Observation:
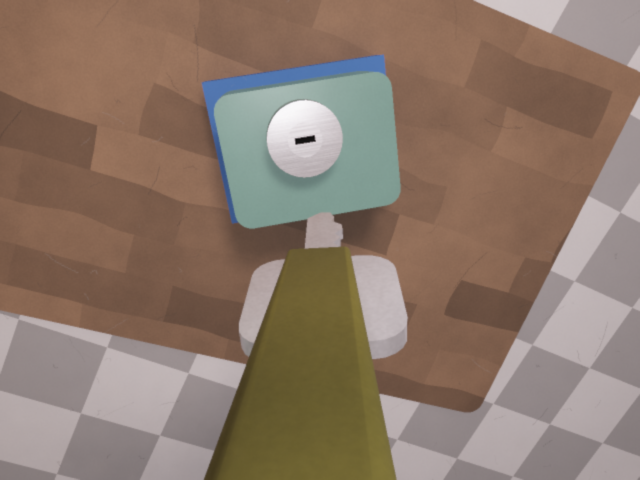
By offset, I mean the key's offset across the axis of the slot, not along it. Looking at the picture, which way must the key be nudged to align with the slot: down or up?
Up

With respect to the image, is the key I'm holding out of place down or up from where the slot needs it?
down

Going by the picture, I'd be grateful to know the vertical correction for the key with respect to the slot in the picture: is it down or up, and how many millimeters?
Up, 5 mm

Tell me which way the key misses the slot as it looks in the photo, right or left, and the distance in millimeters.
Left, 4 millimeters

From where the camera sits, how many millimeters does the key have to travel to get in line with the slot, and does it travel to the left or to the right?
4 mm, to the right

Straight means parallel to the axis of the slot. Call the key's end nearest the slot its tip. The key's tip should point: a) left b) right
a

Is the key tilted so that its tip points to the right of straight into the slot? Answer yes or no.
yes

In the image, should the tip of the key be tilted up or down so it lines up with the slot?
down

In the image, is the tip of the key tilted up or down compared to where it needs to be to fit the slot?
up

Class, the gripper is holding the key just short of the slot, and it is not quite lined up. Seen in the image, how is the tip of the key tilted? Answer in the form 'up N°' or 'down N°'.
up 7°
